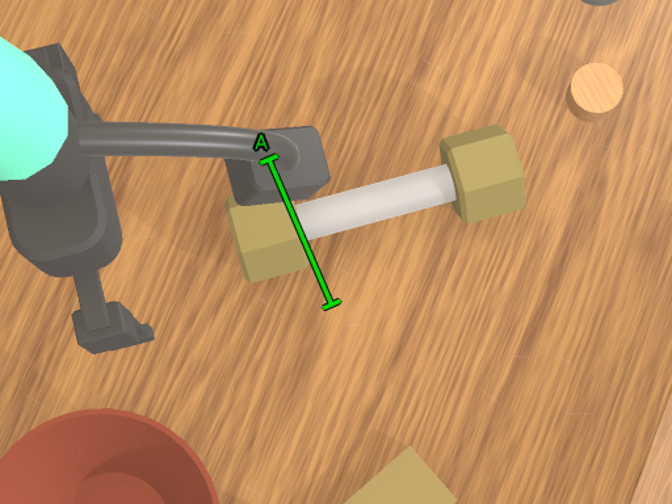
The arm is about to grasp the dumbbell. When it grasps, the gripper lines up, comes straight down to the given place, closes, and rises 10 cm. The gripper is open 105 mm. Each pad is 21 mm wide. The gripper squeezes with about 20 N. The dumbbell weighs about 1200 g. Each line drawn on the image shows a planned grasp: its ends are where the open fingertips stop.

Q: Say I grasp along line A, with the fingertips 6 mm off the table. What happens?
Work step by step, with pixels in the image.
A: Open fingertips: (269, 159) and (331, 304)
Way in: clear.
The fingers overlap it by 44 mm from their tips.
Width at the pads: 57 mm
Once gripped, the pads press on it head-on.
Weight: about 1200 g
Center of mass: (375, 202), 51 mm horizontally from the middle of where it's gripped
That's more twist than the pads can resist.
Answer: It swings in the fingers, since they grip too far from its center of mass.
